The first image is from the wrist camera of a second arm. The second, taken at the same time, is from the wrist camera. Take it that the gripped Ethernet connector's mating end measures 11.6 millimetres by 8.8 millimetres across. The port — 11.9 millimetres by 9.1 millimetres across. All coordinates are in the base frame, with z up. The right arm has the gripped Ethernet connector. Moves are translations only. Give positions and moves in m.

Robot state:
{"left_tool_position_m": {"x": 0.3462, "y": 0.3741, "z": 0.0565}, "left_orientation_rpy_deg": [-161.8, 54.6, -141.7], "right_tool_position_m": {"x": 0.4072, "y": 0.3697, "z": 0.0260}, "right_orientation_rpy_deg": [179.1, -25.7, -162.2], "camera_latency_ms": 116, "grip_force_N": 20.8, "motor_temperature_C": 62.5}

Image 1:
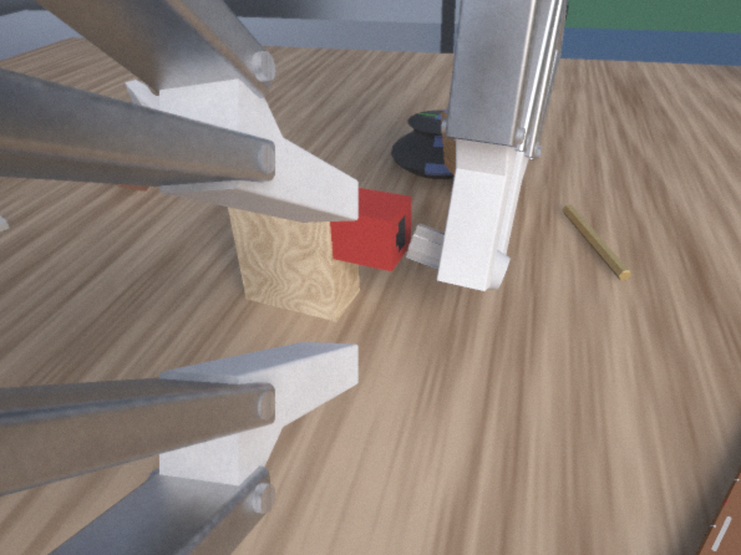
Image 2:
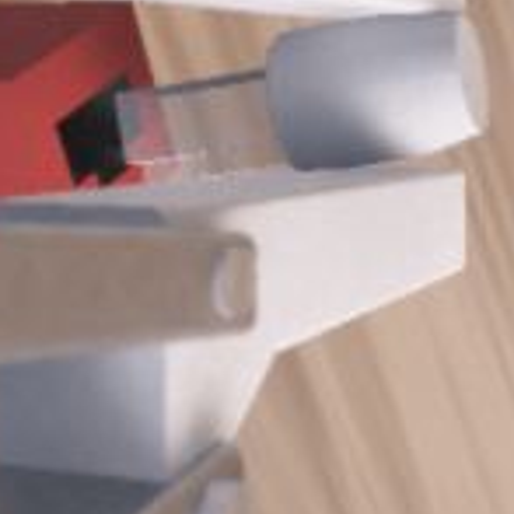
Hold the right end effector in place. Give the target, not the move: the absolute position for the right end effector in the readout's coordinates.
{"x": 0.4072, "y": 0.3697, "z": 0.0260}

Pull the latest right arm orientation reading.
[179.1, -25.7, -162.2]
